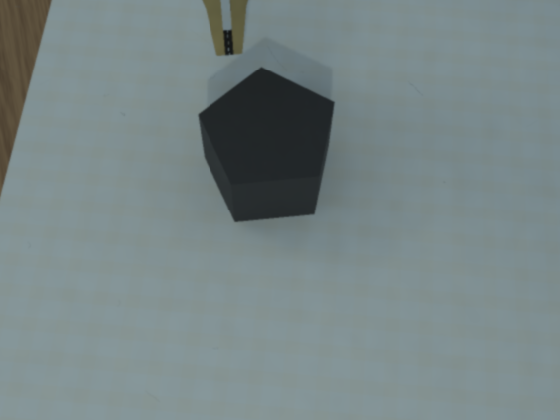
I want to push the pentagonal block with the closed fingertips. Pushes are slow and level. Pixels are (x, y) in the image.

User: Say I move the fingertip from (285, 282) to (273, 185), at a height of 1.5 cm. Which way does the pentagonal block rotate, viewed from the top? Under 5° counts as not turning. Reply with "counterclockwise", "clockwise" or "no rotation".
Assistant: no rotation

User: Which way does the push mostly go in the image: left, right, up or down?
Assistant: up
